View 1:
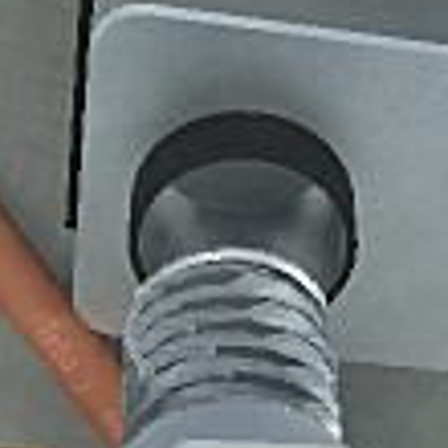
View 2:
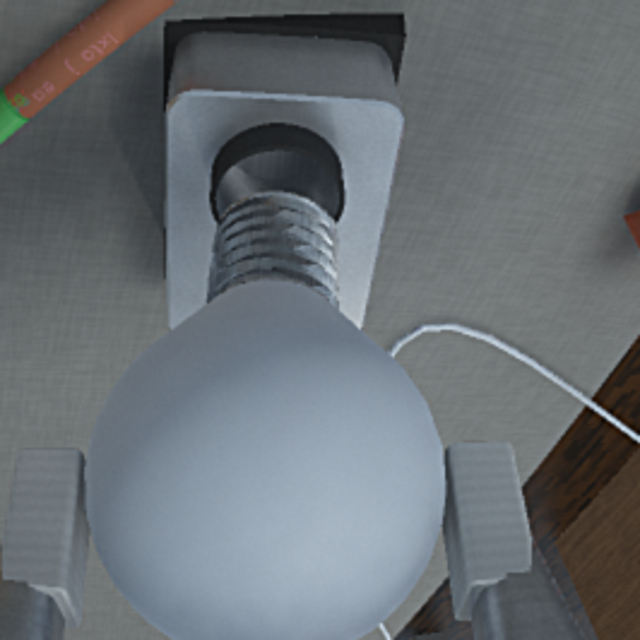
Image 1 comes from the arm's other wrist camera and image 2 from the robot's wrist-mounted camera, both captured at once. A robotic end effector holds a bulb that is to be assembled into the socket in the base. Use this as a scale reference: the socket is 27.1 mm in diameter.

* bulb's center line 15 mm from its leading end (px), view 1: (231, 409)
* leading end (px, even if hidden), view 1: (228, 321)
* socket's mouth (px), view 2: (277, 201)
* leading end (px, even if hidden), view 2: (276, 236)
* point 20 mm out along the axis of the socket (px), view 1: (243, 351)
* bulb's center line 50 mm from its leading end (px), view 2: (267, 435)
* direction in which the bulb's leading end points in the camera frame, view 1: [-0.05, -0.78, 0.62]
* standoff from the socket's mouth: 14 mm
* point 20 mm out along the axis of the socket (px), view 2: (279, 262)

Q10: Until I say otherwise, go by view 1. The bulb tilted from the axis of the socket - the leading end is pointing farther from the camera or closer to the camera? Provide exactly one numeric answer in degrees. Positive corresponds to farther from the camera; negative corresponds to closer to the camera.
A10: -3
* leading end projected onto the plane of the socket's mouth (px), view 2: (275, 194)
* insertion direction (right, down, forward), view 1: [-0.02, -0.75, 0.66]

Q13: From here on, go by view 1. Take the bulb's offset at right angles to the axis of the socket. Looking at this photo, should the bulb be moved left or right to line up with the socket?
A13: It should be moved right.

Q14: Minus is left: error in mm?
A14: -2 mm
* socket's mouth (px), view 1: (243, 248)
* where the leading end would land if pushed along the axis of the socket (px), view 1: (229, 250)

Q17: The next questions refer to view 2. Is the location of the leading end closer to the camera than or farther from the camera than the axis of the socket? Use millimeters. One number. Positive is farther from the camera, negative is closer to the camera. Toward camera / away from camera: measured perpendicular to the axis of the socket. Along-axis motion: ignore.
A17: -2

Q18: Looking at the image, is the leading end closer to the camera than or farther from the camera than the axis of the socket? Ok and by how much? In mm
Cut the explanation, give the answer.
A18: closer, 2 mm

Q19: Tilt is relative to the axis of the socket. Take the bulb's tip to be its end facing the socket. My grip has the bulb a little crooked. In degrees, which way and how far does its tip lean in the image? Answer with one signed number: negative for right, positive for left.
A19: -3°

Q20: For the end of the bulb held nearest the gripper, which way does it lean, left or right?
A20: left
